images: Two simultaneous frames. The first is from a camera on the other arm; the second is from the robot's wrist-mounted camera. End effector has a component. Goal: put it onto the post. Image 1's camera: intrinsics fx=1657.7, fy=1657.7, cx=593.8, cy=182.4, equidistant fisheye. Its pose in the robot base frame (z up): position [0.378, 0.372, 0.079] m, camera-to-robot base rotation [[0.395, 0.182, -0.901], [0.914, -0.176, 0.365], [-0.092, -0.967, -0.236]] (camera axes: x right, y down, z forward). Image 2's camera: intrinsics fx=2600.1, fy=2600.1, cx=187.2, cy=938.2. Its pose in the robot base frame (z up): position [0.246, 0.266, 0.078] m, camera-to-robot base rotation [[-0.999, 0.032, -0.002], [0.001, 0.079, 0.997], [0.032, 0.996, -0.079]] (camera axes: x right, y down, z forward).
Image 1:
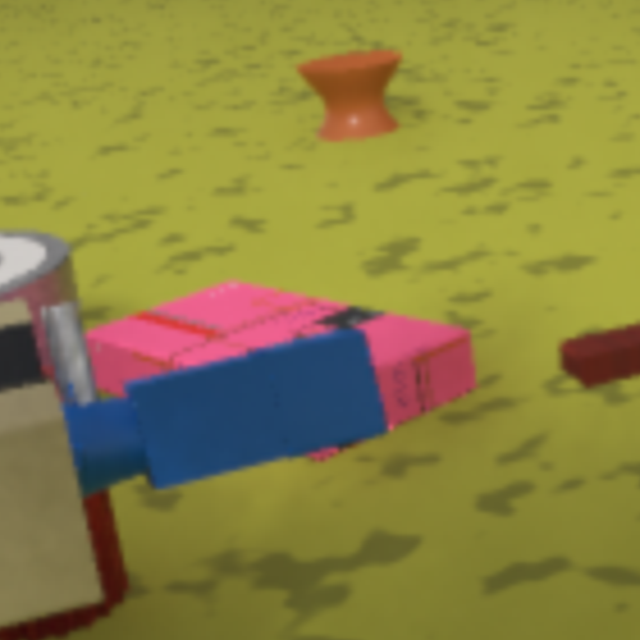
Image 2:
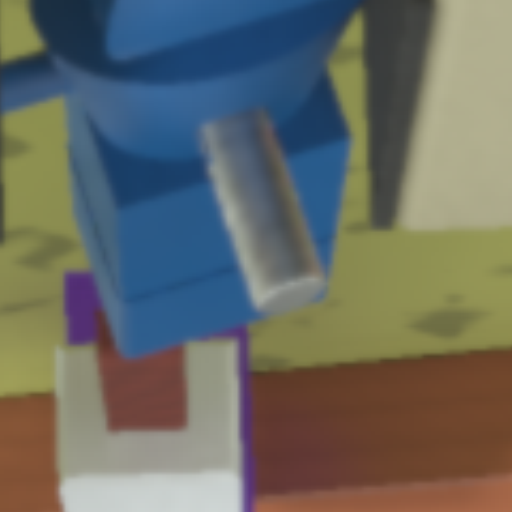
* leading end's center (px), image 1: (364, 379)
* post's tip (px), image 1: (569, 365)
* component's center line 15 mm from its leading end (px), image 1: (198, 419)
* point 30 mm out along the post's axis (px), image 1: (242, 440)
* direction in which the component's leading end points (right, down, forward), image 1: [0.91, -0.21, 0.35]
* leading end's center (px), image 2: (200, 252)
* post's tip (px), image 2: (139, 329)
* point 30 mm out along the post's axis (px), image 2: (120, 138)
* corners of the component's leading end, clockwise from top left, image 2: (69, 205), (276, 141), (330, 299), (122, 364)
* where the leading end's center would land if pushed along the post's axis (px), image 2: (202, 353)
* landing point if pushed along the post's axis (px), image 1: (551, 337)
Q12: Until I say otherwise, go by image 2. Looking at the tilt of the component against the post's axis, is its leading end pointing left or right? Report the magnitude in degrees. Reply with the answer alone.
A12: 1.2° left
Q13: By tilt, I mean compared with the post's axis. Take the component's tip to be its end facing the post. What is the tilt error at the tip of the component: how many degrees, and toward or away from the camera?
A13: 1.9° toward the camera
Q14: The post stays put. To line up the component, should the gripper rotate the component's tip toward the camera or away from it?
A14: Rotate the tip 1.9° away from the camera.
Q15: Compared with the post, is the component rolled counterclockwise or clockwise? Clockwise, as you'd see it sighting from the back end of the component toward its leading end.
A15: counterclockwise
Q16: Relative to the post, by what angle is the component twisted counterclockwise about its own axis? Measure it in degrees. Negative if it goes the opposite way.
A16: 16.1
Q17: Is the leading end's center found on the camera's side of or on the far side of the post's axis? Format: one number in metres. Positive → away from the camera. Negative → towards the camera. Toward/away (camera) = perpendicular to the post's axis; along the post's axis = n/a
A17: -0.0017
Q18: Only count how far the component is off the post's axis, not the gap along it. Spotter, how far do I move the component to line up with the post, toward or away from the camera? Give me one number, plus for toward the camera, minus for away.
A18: -1.7 mm
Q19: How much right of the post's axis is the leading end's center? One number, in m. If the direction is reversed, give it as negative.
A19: 0.0037
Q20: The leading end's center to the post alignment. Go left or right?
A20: left
